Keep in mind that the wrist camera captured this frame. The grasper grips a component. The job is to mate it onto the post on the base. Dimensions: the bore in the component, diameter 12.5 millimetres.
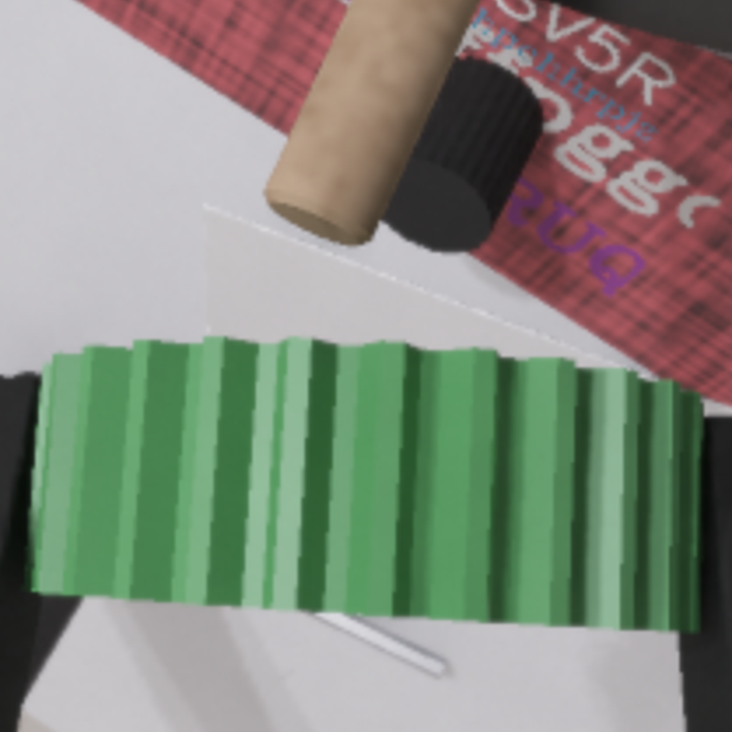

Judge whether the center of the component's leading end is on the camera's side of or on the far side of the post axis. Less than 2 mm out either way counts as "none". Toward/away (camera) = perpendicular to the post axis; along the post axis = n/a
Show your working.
Leading end at (369, 390), post at (313, 224)
Gap along the axis ≈ 12.9 mm
Pushed straight on, it lands at (431, 252)
Its miss has a component of 22.4 px towards the camera
Scale that way ≈ 2.22 px/mm
Offset = 22.4 / 2.22 = 10.1 mm
Answer: Camera's side

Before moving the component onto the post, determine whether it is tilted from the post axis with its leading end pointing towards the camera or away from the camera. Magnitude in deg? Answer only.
Away, 2°

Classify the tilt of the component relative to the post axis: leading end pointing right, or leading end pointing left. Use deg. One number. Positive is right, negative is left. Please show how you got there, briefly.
Leading end at (369, 390)
10 mm back along its center line: (363, 509)
If it were straight, that would be at (321, 499)
The difference has a component of 42.7 px right
At about 12.06 px/mm, that's 42.7 / 12.06 = 3.5 mm
Its back end leans asin(3.5 / 10) = 20° that way, so its leading end points left
Answer: -20
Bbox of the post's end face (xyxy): [267, 201, 359, 247]
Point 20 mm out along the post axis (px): (222, 423)
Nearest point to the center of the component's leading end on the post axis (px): (255, 351)
